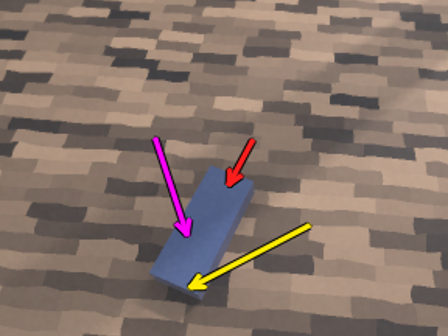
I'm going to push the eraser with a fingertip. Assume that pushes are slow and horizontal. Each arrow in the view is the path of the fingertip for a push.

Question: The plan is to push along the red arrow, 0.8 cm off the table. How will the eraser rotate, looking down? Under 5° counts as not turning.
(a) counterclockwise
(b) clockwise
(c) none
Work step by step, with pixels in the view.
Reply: The push goes from [252, 140] to [229, 184].
In the view, it goes mostly down.
The center of mass is at [206, 229].
The push's line passes through the center of mass.
Pushing down, through the center of mass, slides it with almost no turn.
Answer: c
